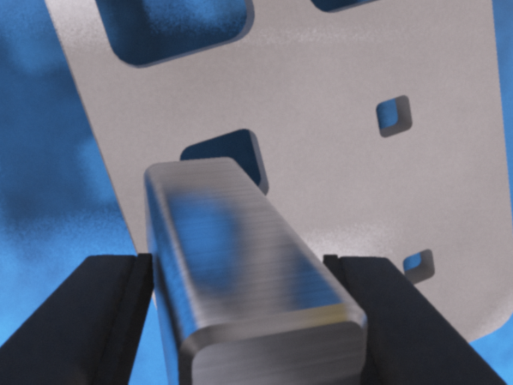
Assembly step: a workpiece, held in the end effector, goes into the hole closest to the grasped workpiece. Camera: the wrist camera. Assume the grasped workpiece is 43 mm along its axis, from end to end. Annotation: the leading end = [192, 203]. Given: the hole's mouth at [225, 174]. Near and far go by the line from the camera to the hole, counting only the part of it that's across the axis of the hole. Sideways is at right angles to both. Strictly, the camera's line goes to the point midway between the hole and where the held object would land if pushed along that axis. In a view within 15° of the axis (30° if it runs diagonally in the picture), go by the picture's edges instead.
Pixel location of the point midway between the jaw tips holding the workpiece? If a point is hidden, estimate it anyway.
[237, 269]
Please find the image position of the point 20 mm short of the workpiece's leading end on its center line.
[218, 264]
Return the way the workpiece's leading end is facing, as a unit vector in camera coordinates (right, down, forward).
[-0.25, -0.22, 0.94]
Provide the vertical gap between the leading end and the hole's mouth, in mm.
20 mm
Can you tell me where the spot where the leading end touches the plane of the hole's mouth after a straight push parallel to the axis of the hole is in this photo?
[176, 166]
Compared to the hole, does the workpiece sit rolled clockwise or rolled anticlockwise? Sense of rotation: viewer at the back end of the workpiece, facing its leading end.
Clockwise
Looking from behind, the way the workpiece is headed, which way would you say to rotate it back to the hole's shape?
Counterclockwise.
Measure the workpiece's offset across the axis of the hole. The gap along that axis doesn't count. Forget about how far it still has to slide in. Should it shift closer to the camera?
No
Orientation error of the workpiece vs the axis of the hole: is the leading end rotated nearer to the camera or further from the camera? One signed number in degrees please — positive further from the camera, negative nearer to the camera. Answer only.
0
